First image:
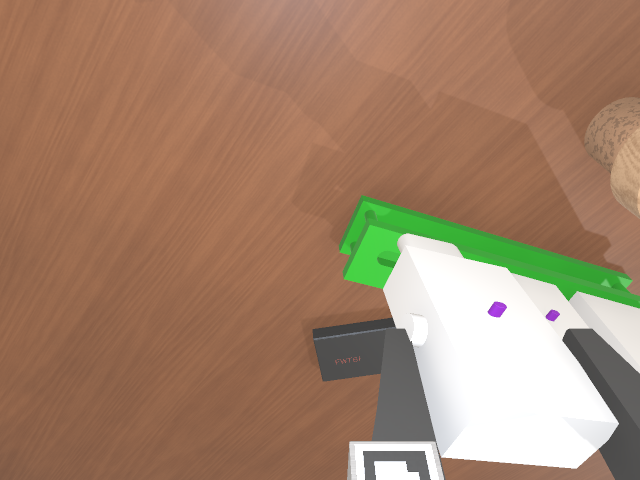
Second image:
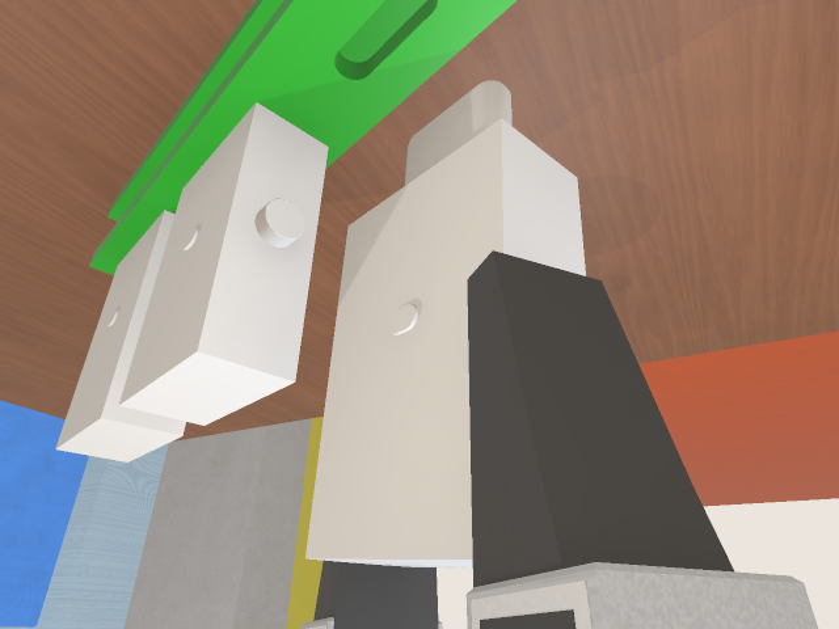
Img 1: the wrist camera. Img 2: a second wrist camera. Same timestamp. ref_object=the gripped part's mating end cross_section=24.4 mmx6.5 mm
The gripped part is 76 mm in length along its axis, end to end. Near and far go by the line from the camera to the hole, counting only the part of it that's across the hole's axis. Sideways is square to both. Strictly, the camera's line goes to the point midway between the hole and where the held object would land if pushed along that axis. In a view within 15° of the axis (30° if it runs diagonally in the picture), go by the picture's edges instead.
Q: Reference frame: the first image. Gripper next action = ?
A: Swing the gripped part's tail end 3° to the left, pivoting on its tip. Shift the gripped part 9.9 mm to the left and 13.6 mm away from the viewer. Then push it straight in.
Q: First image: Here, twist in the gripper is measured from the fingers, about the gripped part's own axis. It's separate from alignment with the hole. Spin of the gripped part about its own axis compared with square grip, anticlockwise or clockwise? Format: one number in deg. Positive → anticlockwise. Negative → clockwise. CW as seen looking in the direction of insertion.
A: -18
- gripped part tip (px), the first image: [426, 245]
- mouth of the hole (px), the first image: [406, 263]
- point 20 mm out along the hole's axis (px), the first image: [417, 295]
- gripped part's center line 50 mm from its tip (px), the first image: [484, 350]
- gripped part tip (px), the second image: [456, 120]
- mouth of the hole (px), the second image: [383, 33]
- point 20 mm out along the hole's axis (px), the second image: [376, 110]
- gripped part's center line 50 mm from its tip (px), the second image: [448, 372]
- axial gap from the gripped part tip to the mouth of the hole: 11.2 mm
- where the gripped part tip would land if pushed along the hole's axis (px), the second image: [456, 79]
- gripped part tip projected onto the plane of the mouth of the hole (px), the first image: [419, 229]
